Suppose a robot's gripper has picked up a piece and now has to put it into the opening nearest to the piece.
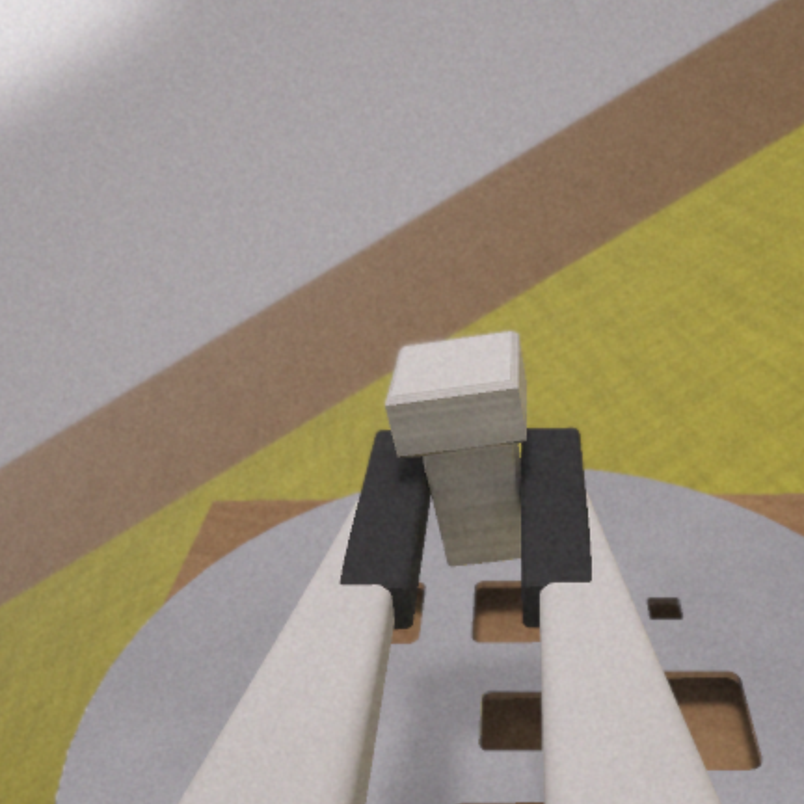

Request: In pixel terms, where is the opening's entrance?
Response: (519, 719)

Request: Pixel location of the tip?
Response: (490, 538)

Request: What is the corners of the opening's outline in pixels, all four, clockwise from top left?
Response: (482, 691), (557, 690), (559, 749), (479, 750)

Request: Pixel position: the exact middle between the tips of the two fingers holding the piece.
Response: (478, 448)

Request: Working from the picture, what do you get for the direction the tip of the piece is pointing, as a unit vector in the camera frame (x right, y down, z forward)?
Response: [0.15, 0.86, 0.49]

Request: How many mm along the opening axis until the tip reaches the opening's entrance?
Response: 40.9 mm

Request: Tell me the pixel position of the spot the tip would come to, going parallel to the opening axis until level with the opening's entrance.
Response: (497, 713)

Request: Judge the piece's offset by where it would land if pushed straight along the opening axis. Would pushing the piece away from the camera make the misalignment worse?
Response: Yes

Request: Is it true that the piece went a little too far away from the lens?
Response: Yes

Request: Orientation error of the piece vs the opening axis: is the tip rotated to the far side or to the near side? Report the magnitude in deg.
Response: 2° to the near side

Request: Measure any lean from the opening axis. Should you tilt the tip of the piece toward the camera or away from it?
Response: away

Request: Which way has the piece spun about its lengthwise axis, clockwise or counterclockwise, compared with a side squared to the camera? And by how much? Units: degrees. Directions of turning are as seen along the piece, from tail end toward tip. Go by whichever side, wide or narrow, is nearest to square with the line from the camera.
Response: 8° clockwise

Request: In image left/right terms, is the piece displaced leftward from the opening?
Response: Yes

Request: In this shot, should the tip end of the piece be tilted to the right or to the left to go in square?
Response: It should be tilted to the left.
